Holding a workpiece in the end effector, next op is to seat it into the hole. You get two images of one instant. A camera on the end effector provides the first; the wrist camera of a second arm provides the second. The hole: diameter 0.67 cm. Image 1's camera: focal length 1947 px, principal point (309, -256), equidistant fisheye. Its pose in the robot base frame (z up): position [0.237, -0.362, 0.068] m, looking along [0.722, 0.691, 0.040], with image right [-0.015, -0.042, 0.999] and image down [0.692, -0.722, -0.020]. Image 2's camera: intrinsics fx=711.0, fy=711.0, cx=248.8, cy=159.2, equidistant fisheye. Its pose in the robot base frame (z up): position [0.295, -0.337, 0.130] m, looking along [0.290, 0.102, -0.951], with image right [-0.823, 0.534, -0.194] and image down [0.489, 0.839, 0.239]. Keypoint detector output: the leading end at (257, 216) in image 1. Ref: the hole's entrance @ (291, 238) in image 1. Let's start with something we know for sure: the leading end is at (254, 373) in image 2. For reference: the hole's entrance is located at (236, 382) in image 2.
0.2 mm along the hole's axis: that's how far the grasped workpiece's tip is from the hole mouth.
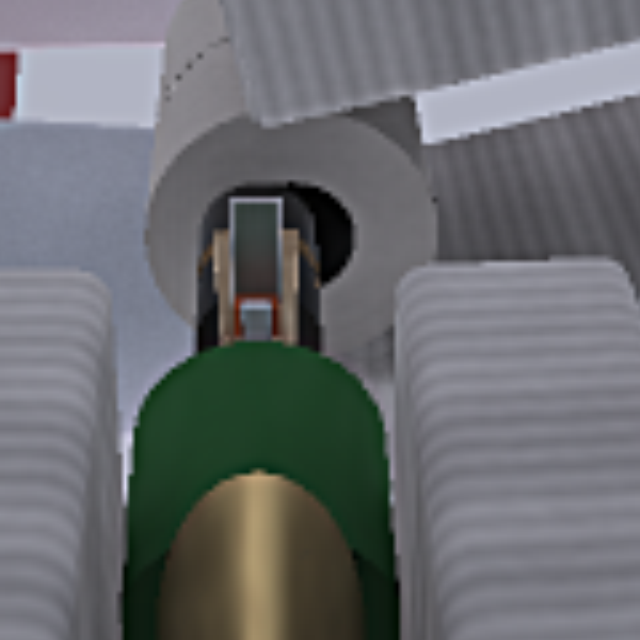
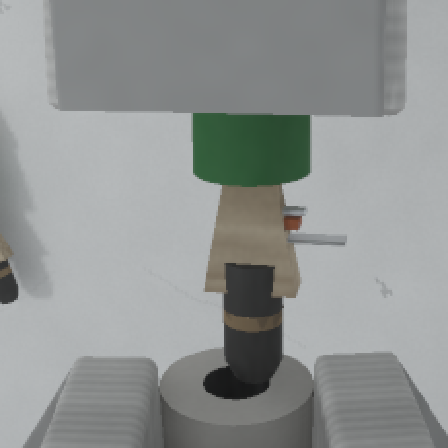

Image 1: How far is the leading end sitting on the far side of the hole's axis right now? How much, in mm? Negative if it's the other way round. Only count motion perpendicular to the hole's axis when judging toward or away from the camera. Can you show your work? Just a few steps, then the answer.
Image 1: leading end at (257, 216), hole at (291, 238)
Image 2: leading end at (254, 373), hole at (236, 382)
Let g be the gap along the axis, d the offset away from image 1's camera, and s the offset to the right in image 1
s ≈ -1.7 mm
In image 1 it looks -1.2 mm out along the axis: 0.48 g + 0.88 d + 0.02 s = -1.2
In image 2 it looks 0.8 mm out along the axis: 0.86 g + 0.11 d - 0.5 s = 0.8
Solving: g = 0.1 mm, d = -1.4 mm
=> -1.4
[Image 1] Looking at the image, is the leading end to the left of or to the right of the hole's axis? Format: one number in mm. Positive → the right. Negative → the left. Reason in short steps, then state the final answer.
Leading end at (257, 216), hole at (291, 238)
Gap along the axis ≈ 0.2 mm
Pushed straight in, it lands at (257, 215)
Its miss has a component of 33.6 px to the left
Scale that way ≈ 19.25 px/mm
Offset = 33.6 / 19.25 = 1.7 mm
=> -1.7
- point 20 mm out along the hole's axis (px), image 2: (232, 188)
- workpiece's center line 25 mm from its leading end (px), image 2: (251, 128)
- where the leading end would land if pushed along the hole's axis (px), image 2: (254, 374)
